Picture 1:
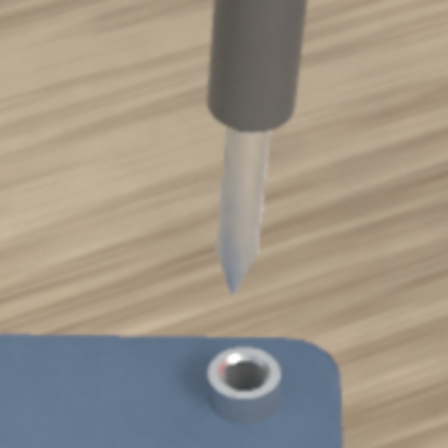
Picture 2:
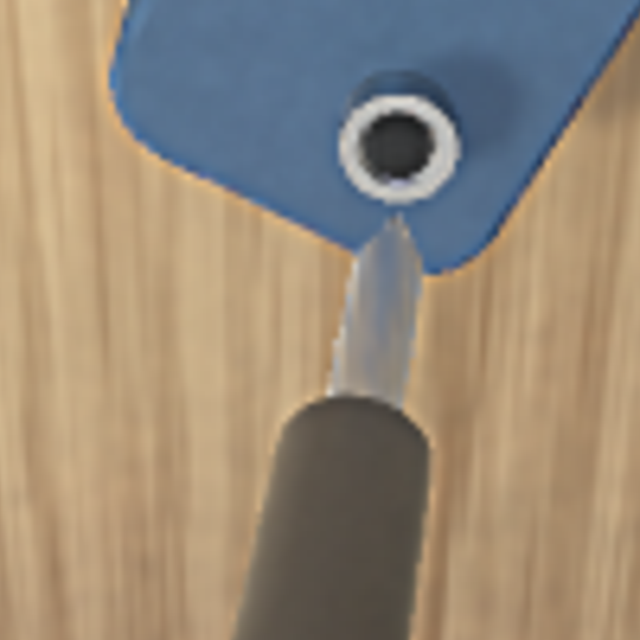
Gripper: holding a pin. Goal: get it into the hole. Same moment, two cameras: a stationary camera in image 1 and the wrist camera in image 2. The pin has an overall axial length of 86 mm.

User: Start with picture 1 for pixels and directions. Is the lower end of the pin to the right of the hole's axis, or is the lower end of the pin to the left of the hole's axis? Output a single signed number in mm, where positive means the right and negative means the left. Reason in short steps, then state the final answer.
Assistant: Tip at (233,292), hole at (244,372)
Gap along the axis ≈ 15.6 mm
Pushed straight in, it lands at (233,376)
Its miss has a component of 11.0 px to the left
Scale that way ≈ 7.38 px/mm
Offset = 11.0 / 7.38 = 1.5 mm
Answer: -1.5

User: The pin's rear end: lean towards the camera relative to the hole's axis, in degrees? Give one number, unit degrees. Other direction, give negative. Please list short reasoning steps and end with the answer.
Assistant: Tip at (233,292)
30 mm back along its center line: (249,117)
If it were straight, that would be at (233,107)
The difference has a component of 9.7 px nearer to the camera
At about 5.17 px/mm, that's 9.7 / 5.17 = 1.9 mm
Its rear end leans asin(1.9 / 30) = 4° that way, so its tip points further from the camera
Answer: 4

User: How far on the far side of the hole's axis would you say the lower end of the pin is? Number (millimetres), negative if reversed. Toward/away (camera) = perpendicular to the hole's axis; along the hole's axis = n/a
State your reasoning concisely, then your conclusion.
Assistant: Picture 1: tip at (233,292), hole at (244,372)
Picture 2: tip at (397,219), hole at (398,149)
Let g be the gap along the axis, d the offset away from picture 1's camera, and s the offset to the right in picture 1
s ≈ -1.5 mm
In picture 1 it looks 10.4 mm out along the axis: 0.7 g + 0.71 d = 10.4
In picture 2 it looks 0.0 mm across the axis (right is positive): 0.89 d - 0.46 s = 0.0
Solving: g = 15.6 mm, d = -0.8 mm
Answer: -0.8
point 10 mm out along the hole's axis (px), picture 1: (244,319)
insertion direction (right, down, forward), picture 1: [0.02, 0.72, 0.70]
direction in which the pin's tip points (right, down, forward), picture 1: [-0.04, 0.67, 0.74]
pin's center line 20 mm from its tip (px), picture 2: (372,359)
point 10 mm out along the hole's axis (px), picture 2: (398,204)
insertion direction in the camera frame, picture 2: [-0.06, -0.60, 0.80]
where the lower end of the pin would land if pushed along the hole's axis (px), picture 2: (398,130)

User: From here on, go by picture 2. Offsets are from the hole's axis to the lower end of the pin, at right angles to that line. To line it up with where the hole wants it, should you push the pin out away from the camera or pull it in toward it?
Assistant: Push out

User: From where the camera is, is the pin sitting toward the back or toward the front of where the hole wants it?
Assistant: front
